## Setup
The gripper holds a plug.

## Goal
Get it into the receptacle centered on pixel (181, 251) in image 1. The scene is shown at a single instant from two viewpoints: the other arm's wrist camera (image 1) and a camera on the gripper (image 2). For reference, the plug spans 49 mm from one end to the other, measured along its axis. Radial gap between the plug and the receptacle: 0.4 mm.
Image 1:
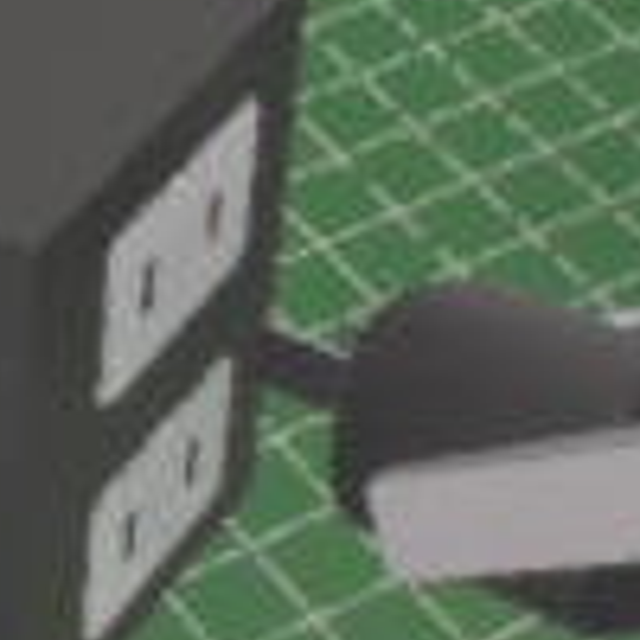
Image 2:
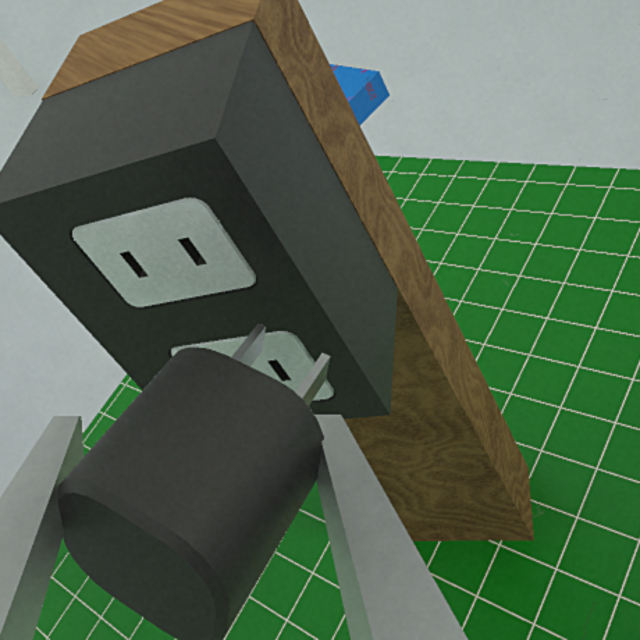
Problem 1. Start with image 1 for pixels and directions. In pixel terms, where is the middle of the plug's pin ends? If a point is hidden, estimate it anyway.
(297, 345)
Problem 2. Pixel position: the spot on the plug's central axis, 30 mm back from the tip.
(518, 441)
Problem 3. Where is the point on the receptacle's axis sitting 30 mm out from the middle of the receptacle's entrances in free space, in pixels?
(454, 376)
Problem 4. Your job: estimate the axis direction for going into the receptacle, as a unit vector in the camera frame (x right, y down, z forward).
[-0.82, -0.36, 0.45]
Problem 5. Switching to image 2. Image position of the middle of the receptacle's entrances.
(162, 258)
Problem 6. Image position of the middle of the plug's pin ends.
(292, 350)
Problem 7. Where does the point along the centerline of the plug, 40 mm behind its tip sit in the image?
(168, 521)
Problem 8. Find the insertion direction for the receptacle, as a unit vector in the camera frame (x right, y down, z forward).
[0.22, -0.69, 0.69]
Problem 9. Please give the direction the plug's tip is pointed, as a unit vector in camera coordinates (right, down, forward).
[0.54, -0.50, 0.67]
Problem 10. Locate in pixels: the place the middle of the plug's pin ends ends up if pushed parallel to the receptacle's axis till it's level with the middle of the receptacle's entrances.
(297, 322)
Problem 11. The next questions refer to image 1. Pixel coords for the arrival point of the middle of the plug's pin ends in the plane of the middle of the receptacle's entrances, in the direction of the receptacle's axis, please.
(246, 321)
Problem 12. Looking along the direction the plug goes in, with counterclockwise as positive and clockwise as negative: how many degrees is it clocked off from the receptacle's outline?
-28.3°
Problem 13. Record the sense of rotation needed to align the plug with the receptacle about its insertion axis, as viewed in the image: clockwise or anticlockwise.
anticlockwise
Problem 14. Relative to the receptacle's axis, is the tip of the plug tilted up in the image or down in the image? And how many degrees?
Down, 1.2°
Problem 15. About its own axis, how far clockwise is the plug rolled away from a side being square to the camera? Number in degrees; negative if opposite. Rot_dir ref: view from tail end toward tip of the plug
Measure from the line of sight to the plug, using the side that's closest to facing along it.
-18.1
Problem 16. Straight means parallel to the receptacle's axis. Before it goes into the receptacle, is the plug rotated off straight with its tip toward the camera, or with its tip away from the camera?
It's rotated with its tip away from the camera.
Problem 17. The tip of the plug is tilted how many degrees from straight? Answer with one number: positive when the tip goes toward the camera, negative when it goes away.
-21.1°
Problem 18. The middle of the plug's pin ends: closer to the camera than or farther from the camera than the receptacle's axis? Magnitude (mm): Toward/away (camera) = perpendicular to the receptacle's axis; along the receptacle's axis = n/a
Farther, 27.7 mm
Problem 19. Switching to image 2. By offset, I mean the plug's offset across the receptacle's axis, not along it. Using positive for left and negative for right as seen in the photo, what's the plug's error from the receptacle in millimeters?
-26.6 mm
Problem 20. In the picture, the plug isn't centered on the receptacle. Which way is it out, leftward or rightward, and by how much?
Rightward, 26.6 mm
